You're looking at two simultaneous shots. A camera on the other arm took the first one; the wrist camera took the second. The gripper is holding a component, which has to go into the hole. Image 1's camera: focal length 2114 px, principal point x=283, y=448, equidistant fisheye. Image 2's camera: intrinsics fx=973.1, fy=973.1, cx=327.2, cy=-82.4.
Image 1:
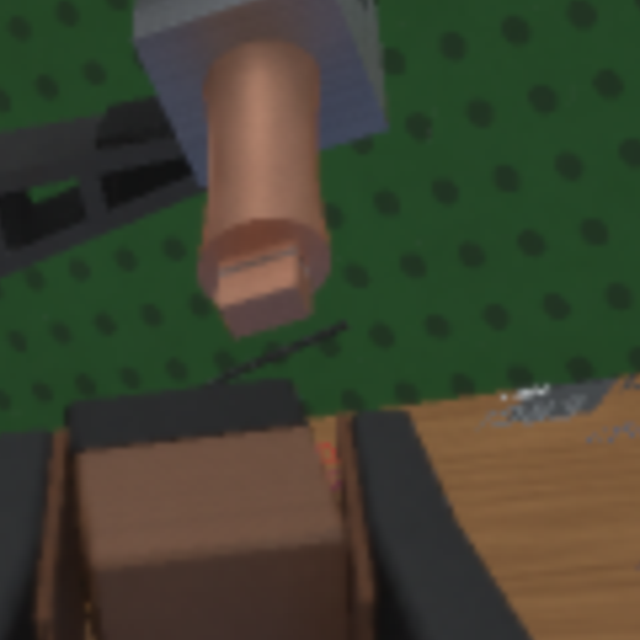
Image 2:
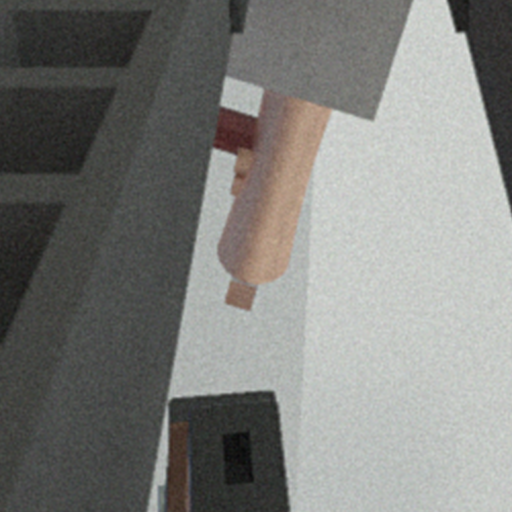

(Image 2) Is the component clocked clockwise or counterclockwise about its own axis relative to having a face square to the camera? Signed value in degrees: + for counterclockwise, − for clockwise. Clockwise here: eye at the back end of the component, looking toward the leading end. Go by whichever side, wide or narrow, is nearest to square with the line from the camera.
-1

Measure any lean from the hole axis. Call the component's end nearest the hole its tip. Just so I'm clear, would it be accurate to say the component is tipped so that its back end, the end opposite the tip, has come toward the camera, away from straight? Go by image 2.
No

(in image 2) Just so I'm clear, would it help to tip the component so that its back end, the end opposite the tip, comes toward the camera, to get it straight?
Yes

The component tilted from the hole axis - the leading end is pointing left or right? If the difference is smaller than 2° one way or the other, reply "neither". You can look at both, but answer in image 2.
Left

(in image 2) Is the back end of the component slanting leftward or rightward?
It slants rightward.

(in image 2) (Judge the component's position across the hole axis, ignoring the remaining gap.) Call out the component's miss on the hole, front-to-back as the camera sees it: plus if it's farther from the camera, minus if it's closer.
+10.8 mm

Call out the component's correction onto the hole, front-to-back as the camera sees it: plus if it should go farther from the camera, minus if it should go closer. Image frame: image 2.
-10.8 mm

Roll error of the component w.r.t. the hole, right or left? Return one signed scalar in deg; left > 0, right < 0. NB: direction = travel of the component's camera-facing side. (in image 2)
+19

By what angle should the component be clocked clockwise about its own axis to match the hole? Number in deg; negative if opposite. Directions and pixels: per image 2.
-19

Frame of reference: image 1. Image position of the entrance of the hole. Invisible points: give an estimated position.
x=184, y=467

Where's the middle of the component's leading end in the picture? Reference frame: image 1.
x=264, y=312

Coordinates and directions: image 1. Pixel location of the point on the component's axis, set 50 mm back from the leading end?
x=261, y=48

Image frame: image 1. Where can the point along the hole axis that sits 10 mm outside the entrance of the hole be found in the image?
x=170, y=410

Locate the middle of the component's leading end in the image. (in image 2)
x=242, y=290

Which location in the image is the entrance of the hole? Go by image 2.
x=237, y=457

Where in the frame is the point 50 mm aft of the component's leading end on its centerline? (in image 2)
x=325, y=7

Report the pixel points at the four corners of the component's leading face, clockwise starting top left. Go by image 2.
x=235, y=269, x=260, y=277, x=250, y=312, x=223, y=304

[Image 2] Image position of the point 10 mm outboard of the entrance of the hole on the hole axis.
x=240, y=421

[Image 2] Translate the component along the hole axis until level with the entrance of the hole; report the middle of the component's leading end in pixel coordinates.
x=234, y=393

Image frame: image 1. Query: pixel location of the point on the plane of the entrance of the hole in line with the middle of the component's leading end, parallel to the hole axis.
x=314, y=449

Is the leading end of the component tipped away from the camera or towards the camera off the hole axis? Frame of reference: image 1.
Away

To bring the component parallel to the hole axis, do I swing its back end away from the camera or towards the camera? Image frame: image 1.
Away
